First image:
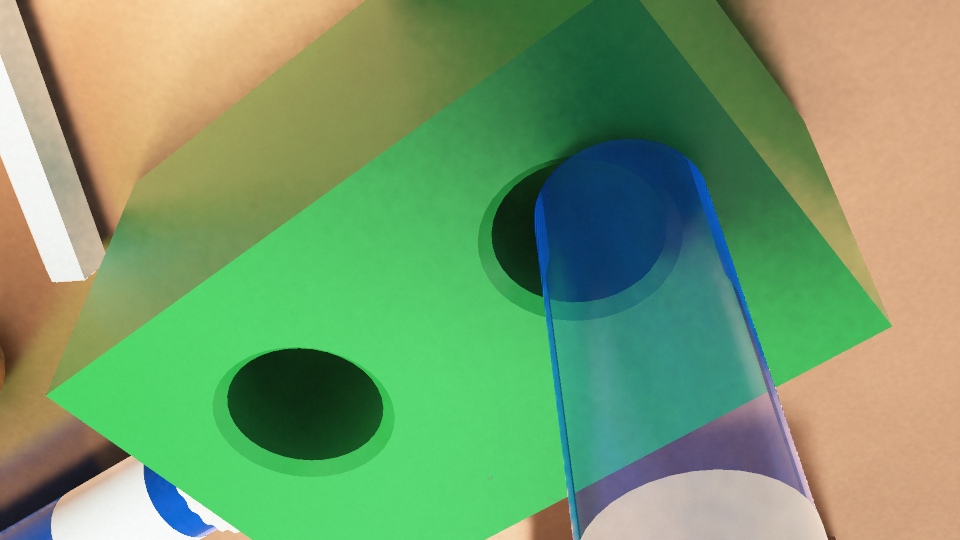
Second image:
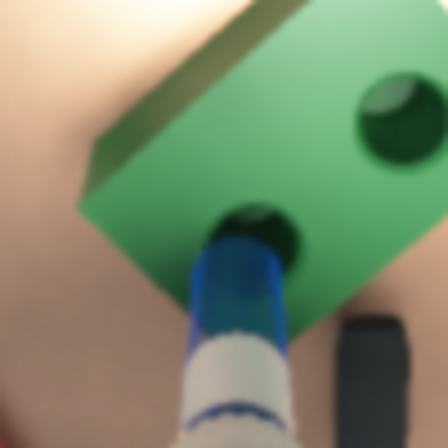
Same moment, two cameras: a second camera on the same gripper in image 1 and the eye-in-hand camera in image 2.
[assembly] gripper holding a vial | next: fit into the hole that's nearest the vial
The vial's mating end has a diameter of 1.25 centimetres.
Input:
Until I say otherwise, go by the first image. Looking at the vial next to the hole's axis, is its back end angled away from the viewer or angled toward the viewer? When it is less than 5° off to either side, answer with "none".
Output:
none
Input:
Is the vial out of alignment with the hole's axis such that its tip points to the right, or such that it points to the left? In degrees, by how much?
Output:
2° left
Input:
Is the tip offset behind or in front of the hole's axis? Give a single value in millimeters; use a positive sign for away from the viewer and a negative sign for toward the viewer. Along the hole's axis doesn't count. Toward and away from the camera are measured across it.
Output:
-3
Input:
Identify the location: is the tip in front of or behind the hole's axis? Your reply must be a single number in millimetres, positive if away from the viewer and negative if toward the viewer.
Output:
-3
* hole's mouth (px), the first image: (579, 242)
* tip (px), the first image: (620, 206)
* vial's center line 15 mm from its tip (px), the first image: (651, 344)
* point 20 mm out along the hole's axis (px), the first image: (602, 439)
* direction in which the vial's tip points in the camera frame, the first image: [-0.03, -0.62, 0.79]
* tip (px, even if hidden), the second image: (237, 274)
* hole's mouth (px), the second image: (254, 250)
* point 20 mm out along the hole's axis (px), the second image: (261, 312)
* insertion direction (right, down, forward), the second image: [0.02, -0.44, 0.90]
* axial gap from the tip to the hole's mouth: 0 mm
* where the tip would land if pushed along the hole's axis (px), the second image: (237, 273)
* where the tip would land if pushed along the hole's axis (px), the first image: (619, 203)
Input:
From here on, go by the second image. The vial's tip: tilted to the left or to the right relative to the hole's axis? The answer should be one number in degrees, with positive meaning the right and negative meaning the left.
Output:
2
